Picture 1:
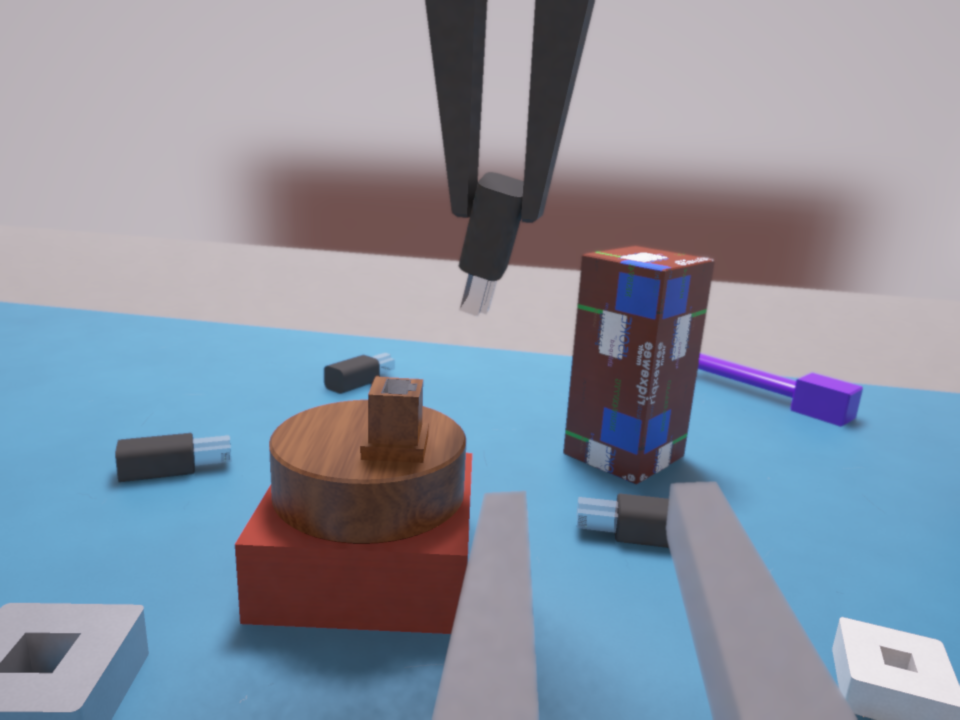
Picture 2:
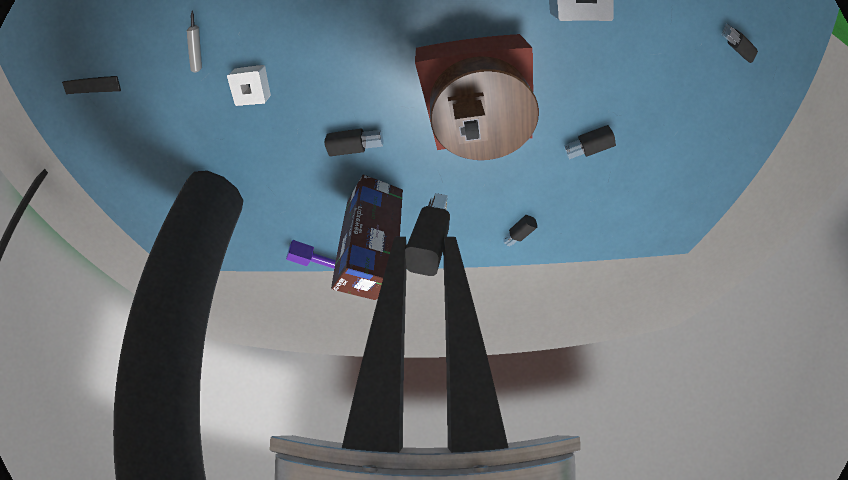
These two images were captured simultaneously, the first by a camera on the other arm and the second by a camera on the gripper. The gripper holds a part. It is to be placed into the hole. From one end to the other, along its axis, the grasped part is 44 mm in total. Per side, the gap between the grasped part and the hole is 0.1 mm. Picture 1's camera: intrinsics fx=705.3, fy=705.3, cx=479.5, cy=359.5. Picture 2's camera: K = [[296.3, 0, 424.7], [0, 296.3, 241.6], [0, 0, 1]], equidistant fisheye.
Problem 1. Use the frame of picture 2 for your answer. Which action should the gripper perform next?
Swing the part's rear end 11° right and 14° farther from the camera, pivoting on its leading end. Turn it 12° counterclockwise, as seen from its rear end. Shift the part 20.2 mm right and 32.0 mm closer to the camera. Then slide it straight in.
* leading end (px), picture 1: (472, 306)
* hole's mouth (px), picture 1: (396, 386)
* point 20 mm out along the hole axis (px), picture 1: (397, 323)
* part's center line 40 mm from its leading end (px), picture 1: (501, 196)
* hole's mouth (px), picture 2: (471, 130)
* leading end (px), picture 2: (440, 202)
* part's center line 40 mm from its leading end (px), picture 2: (423, 255)
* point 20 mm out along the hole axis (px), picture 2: (476, 154)
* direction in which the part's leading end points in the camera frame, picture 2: [0.23, -0.68, 0.70]
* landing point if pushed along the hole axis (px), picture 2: (439, 178)
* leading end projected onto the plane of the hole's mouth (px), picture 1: (470, 358)
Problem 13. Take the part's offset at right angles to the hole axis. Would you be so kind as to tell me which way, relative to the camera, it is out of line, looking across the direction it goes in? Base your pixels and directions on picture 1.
Away from the camera
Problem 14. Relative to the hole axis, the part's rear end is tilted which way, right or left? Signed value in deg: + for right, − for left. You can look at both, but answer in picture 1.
10
